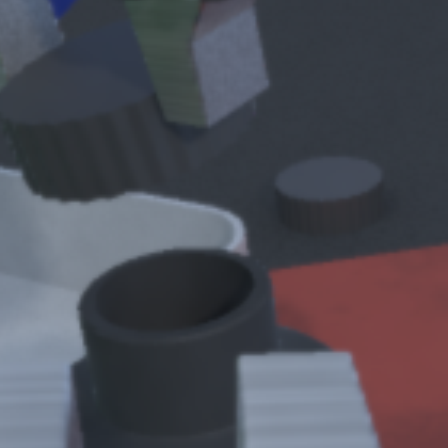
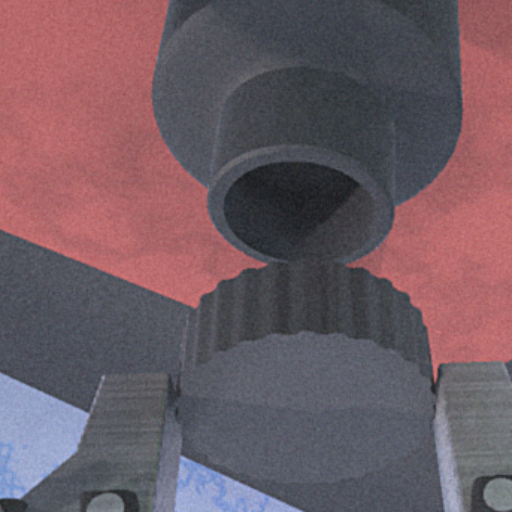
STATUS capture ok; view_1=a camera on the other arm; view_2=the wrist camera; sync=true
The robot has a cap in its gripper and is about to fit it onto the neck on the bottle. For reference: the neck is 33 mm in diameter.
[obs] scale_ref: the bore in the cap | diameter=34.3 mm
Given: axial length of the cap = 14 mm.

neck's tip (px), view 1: (173, 290)
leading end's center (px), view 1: (138, 138)
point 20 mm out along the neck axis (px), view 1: (156, 181)
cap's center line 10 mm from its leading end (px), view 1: (118, 83)
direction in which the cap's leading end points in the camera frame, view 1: [0.28, 0.78, 0.56]
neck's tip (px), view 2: (300, 216)
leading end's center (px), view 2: (306, 348)
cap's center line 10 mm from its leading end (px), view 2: (307, 398)
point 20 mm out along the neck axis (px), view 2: (293, 311)
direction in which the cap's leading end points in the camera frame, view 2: [-0.04, -0.80, 0.60]
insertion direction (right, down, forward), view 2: [0.03, -0.88, 0.47]
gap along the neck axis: 27.1 mm
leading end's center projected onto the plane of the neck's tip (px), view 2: (315, 215)
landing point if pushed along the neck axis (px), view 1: (162, 286)
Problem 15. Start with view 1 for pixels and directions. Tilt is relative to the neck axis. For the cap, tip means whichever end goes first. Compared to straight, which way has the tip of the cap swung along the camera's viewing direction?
Away from the camera
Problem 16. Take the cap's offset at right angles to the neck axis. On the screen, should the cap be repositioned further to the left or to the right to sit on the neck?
It should be repositioned further to the right.
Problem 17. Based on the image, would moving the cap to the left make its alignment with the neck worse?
Yes
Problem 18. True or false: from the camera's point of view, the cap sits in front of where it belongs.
False
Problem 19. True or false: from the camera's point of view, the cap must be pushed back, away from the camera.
False
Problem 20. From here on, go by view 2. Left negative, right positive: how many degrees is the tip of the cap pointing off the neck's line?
-4°
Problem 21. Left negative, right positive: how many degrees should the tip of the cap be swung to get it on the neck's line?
4°
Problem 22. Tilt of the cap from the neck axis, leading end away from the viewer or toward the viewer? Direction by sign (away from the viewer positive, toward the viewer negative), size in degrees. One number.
10
